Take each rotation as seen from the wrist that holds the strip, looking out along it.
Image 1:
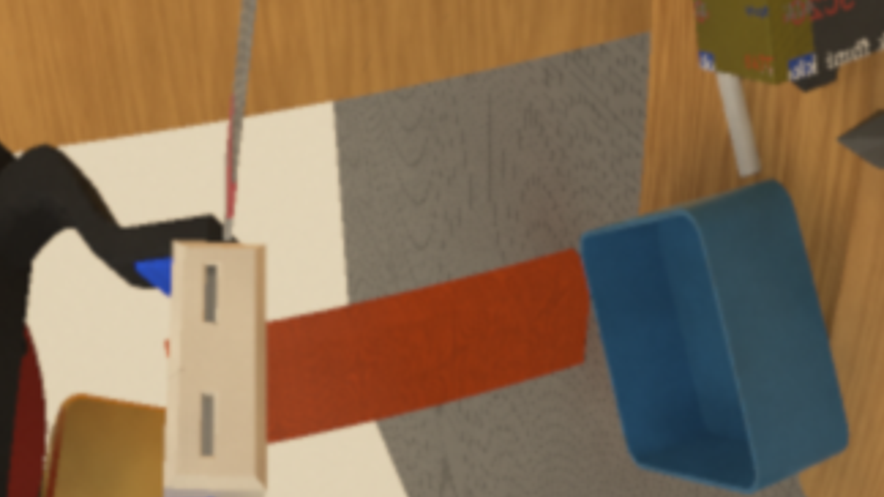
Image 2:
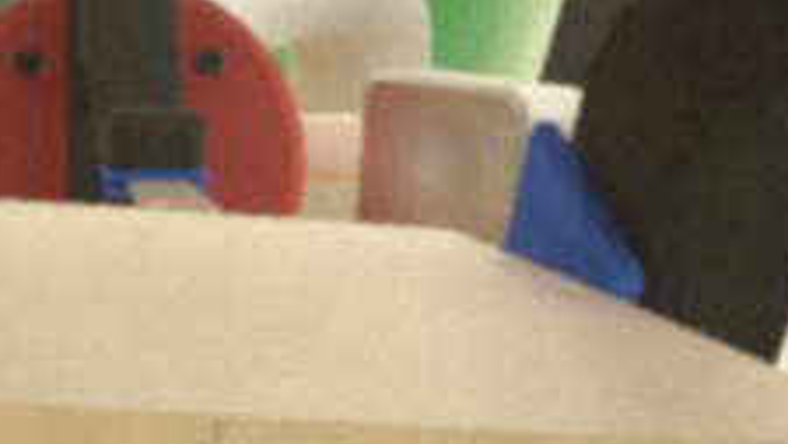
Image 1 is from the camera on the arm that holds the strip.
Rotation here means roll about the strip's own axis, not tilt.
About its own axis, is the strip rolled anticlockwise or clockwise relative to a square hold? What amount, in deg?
anticlockwise, 4.0 deg

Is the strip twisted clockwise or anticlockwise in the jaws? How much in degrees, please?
anticlockwise, 4.0 deg
